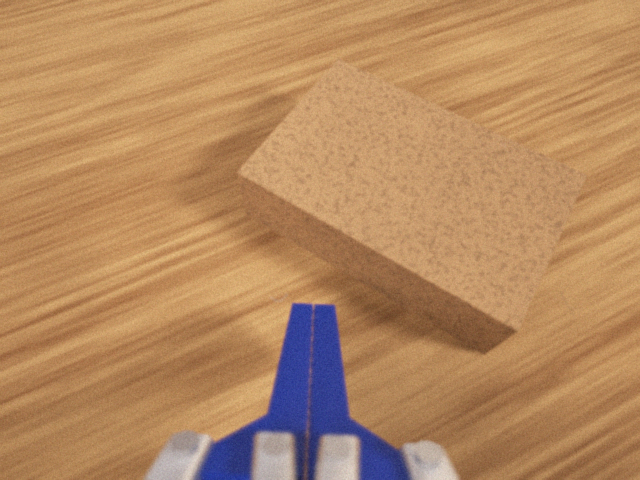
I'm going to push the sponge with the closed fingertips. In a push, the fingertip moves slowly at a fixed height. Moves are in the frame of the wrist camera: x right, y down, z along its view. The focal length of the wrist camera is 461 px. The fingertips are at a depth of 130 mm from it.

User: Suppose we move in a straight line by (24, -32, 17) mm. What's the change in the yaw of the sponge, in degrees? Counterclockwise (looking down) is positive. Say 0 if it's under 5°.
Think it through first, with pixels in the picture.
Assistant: The push goes from (312, 331) to (386, 220).
In the picture, it goes mostly up.
The center of mass is at (406, 196). Projected to the push's height, it's at (410, 182).
The push's line passes through the center of mass.
Pushing up, through the center of mass, slides it with almost no turn.
Answer: 0

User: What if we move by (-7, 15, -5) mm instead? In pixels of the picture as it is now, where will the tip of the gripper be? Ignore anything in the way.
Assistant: (287, 391)

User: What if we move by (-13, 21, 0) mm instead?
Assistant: (267, 406)
